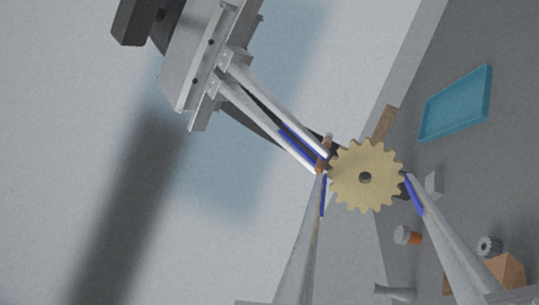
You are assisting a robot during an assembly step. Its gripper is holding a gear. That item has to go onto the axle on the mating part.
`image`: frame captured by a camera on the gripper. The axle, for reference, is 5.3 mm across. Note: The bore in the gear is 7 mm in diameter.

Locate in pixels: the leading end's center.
(365, 173)
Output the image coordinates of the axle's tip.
(318, 170)
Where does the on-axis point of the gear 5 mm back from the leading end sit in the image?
(365, 176)
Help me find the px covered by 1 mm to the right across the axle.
1.8
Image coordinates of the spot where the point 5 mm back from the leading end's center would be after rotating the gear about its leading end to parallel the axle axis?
(366, 176)
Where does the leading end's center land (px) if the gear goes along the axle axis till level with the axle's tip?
(365, 171)
